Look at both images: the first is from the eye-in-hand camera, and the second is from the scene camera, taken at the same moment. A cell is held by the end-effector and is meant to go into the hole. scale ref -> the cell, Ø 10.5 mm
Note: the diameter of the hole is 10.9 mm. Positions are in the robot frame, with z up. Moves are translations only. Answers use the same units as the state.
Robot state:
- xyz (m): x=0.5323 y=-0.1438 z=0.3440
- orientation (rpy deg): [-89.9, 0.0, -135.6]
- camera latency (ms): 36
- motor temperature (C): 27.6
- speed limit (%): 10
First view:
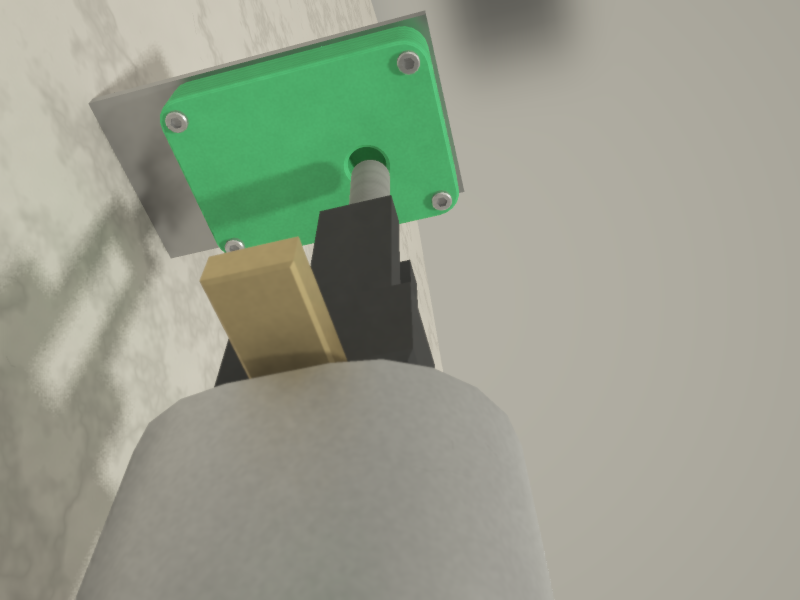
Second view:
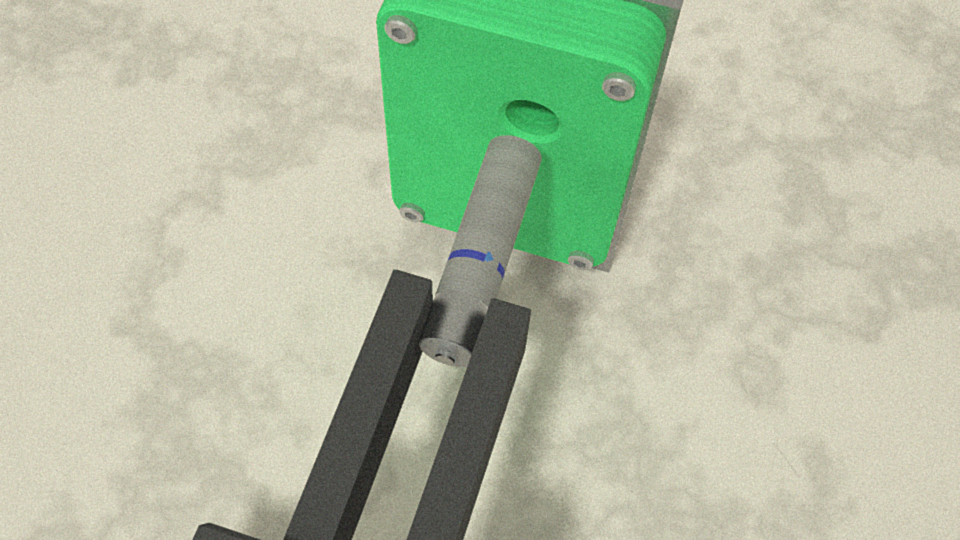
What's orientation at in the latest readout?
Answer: [-89.9, 0.0, -135.6]
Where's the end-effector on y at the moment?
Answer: -0.1438
